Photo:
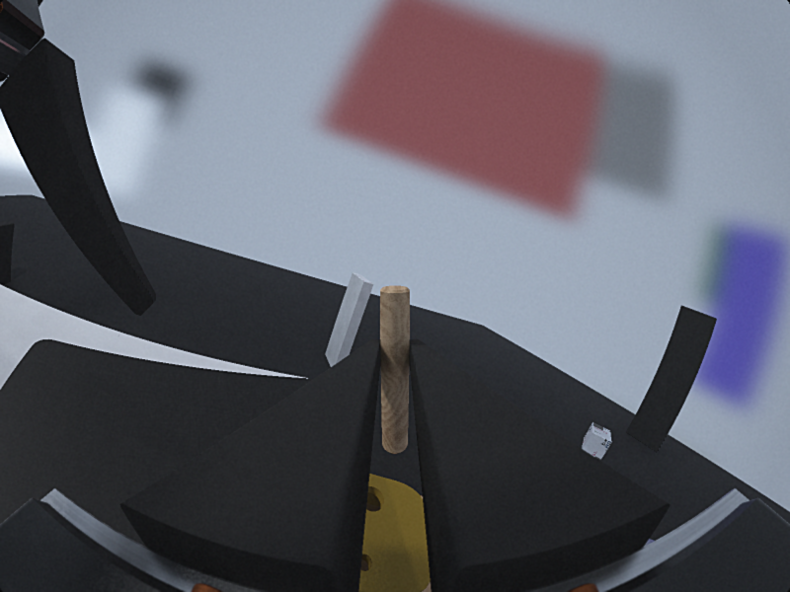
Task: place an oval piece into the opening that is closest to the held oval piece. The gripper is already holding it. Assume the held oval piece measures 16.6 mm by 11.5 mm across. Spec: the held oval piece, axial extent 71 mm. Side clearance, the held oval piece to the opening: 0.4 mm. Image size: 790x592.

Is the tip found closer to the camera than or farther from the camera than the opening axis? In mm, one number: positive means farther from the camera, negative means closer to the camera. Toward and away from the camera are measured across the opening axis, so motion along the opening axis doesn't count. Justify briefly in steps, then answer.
Tip at [395, 444], opening at [371, 498]
Gap along the axis ≈ 30.5 mm
Pushed straight in, it lands at [373, 487]
Its miss has a component of 11.1 px farther from the camera
Scale that way ≈ 1.33 px/mm
Offset = 11.1 / 1.33 = 8.3 mm
Answer: 8.3
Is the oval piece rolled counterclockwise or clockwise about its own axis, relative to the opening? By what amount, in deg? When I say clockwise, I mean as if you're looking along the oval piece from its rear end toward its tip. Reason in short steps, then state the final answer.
Across its tip, its midline runs from [384, 444] to [405, 444]
Matched to the opening, that would run from [384, 443] to [405, 444]
So it's rolled about 1° counterclockwise
Answer: Counterclockwise, 1°
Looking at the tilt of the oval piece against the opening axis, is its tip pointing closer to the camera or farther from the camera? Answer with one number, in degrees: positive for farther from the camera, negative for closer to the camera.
5
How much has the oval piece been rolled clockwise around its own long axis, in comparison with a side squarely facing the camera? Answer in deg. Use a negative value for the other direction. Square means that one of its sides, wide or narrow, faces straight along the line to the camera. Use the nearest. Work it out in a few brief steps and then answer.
Across its tip, its midline runs from [384, 444] to [405, 444]
Square to the camera, that would run from [384, 444] to [405, 444]
So it's rolled about 0°
Answer: 0
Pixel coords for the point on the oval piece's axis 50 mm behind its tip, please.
[395, 340]
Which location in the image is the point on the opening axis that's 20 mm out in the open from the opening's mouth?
[385, 471]
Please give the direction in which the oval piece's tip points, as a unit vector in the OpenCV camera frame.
[0.00, 0.99, 0.15]
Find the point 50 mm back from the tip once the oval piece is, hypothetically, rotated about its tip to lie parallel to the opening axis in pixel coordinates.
[437, 347]
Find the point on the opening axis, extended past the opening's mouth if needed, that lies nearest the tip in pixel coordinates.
[393, 454]
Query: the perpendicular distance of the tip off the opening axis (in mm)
8.5 mm
